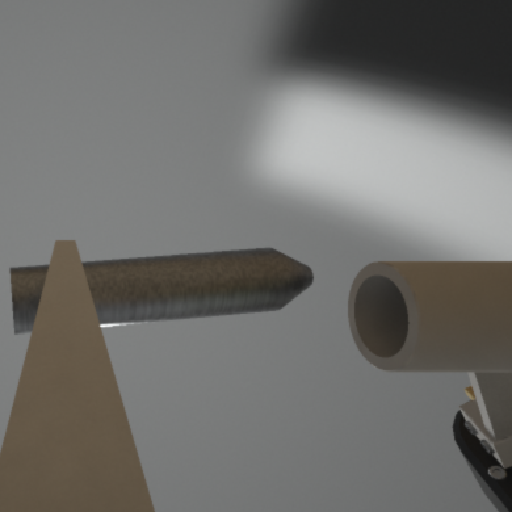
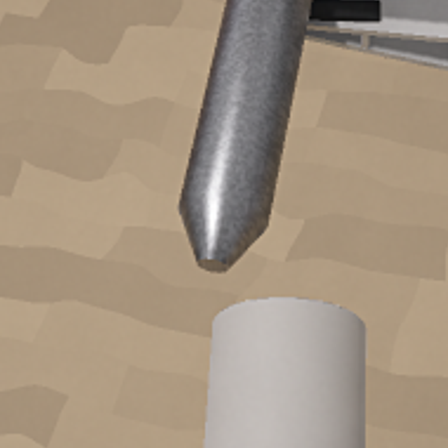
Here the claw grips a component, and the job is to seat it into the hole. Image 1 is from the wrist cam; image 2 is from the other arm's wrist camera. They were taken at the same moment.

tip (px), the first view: (306, 275)
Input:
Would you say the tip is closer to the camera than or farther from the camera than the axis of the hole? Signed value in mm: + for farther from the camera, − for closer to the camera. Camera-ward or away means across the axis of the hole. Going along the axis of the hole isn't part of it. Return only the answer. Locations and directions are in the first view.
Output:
10.1
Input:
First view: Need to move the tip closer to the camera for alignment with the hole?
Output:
yes
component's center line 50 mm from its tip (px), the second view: (262, 35)
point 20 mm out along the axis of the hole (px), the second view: (293, 222)
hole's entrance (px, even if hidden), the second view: (289, 326)
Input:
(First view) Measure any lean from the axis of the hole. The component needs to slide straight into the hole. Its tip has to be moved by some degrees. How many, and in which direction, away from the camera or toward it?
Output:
5.7 degrees, toward the camera.
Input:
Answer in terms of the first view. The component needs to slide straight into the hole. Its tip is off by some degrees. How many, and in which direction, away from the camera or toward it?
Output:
5.7 degrees, away from the camera.
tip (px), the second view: (212, 265)
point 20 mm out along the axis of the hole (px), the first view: (296, 315)
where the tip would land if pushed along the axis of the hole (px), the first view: (351, 275)
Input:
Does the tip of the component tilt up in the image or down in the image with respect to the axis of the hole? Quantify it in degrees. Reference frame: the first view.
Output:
up, 4.8 degrees
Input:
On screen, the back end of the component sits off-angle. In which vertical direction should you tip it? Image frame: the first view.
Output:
Up
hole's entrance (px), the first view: (379, 315)
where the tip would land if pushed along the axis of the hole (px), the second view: (208, 327)
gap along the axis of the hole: 11.8 mm
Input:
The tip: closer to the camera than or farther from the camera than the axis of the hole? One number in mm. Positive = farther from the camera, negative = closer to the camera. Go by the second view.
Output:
2.9
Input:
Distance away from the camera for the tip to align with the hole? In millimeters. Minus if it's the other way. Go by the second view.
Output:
-2.9
